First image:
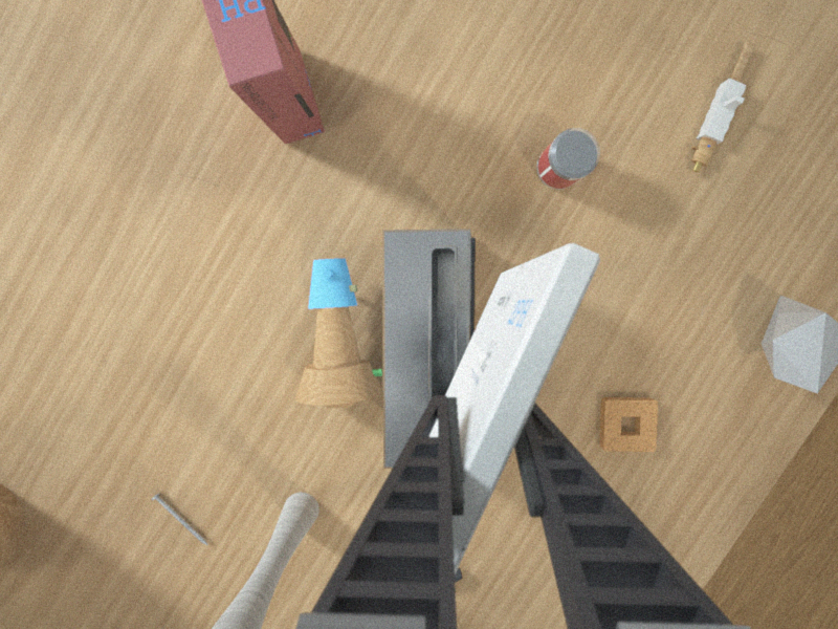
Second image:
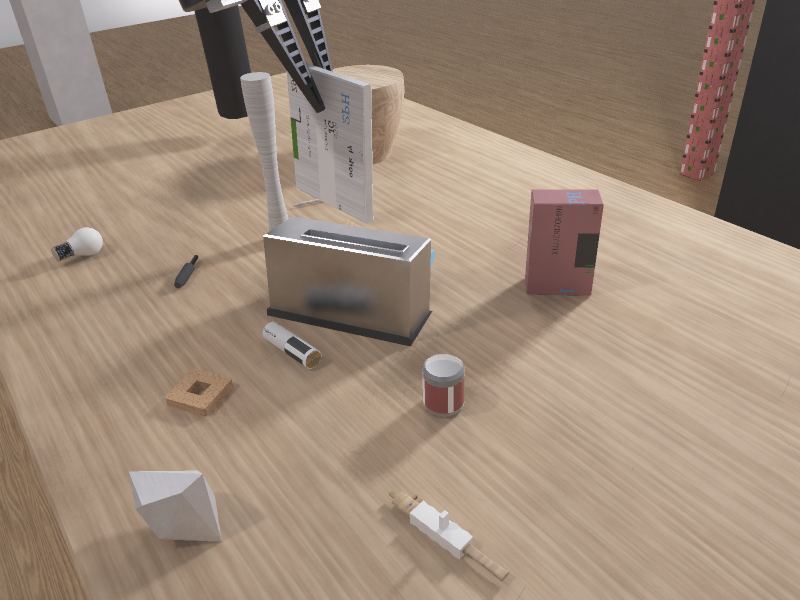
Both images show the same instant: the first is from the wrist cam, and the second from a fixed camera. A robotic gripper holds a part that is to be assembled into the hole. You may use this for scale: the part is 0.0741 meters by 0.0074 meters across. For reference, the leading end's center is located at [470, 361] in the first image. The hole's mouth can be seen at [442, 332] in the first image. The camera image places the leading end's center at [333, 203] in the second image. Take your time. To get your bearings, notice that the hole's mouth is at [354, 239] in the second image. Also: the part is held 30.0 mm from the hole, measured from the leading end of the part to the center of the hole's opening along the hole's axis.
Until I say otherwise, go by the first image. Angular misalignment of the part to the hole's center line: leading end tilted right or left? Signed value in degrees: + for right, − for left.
-5

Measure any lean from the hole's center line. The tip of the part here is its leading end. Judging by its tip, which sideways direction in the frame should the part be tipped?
Right

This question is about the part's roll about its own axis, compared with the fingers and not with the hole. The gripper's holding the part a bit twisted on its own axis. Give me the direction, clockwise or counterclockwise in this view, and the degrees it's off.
Clockwise, 24°

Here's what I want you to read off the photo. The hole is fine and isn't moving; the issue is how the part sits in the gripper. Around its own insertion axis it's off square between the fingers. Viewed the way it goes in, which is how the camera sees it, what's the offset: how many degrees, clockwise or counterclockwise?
24 degrees clockwise

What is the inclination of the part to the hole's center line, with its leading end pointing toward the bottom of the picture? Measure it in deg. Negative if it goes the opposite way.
+2

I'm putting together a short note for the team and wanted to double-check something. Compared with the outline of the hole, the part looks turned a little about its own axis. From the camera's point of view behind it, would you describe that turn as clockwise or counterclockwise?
Clockwise

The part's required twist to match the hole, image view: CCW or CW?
CCW

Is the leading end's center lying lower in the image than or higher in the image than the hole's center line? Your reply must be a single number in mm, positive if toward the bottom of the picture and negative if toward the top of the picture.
+8.2

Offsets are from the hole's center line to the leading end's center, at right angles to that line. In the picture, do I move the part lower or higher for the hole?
Move it higher in the picture.

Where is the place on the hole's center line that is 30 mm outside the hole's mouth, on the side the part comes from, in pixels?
[437, 340]

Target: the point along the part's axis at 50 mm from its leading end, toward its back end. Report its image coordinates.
[485, 385]

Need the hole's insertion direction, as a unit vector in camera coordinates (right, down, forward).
[0.12, -0.07, 0.99]

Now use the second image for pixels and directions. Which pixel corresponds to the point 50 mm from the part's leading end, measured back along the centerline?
[329, 132]

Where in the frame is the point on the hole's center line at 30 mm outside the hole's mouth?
[352, 199]

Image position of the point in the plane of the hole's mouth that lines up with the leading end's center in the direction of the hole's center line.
[335, 244]

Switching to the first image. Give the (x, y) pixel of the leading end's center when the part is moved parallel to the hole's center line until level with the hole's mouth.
[471, 350]
